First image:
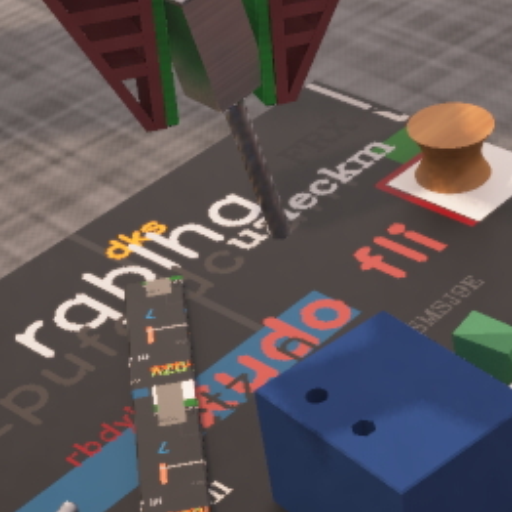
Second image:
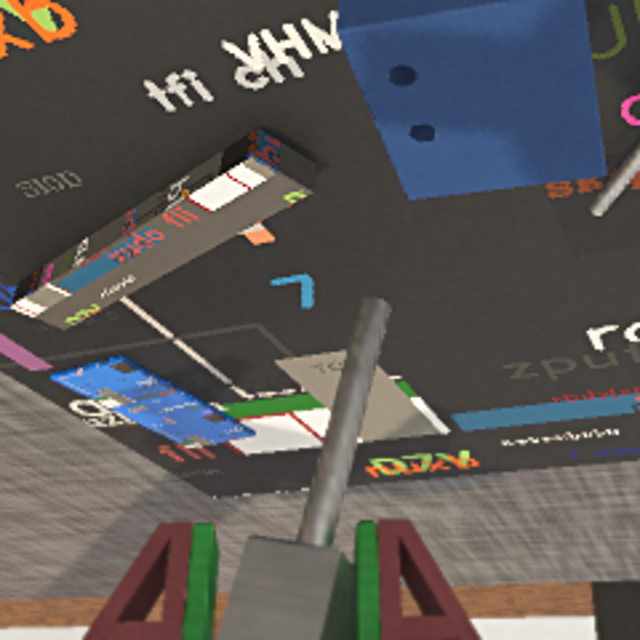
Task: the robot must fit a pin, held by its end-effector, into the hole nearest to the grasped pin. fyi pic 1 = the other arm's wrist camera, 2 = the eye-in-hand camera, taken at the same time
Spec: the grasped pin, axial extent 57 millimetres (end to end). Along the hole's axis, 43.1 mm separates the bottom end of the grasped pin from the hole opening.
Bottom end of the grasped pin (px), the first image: [282, 235]
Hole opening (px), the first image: [316, 395]
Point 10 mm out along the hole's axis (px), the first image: [311, 360]
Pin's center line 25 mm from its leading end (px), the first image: [243, 133]
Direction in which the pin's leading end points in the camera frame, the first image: [0.24, 0.67, 0.70]
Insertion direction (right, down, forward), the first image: [0.07, 0.74, 0.67]
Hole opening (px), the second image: [402, 76]
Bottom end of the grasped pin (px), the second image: [376, 300]
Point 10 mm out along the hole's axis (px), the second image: [400, 121]
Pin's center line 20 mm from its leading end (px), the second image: [341, 437]
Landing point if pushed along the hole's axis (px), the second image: [388, 74]
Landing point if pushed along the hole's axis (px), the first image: [306, 398]

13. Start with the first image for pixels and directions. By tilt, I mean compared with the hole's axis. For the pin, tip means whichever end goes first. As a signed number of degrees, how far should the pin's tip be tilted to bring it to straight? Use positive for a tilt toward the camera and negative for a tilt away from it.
+2.8°

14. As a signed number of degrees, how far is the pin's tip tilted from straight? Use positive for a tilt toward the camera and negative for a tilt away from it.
-2.8°

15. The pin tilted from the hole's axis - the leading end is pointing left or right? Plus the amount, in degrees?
9.9° right

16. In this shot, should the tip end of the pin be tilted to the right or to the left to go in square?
It should be tilted to the left.

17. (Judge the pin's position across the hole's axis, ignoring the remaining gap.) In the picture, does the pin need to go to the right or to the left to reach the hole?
It needs to go to the right.

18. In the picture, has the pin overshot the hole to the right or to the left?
It has overshot to the left.
